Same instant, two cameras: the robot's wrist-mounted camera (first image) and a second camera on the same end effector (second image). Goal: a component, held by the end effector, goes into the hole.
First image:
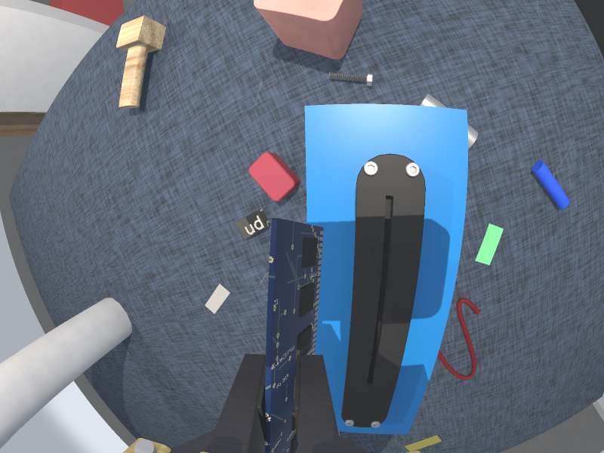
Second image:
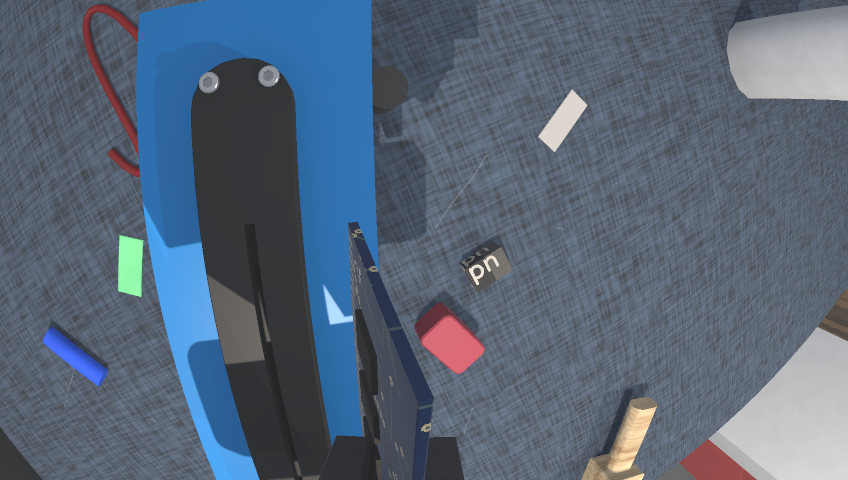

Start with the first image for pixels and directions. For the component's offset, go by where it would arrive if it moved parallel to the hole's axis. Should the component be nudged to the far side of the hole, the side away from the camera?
No

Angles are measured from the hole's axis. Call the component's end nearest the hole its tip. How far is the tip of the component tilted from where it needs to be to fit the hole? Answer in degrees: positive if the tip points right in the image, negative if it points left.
+8°

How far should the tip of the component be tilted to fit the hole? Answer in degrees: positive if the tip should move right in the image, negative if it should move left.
-8°

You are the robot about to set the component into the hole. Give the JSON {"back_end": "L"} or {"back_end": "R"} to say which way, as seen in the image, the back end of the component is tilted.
{"back_end": "L"}

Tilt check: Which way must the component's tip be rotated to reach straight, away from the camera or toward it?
The tip must be rotated 16° toward the camera.

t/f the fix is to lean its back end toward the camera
false

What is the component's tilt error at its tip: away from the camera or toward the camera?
The tip is off by 16° away from the camera.

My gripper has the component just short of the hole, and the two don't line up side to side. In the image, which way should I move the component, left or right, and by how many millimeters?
Right, 24.6 mm
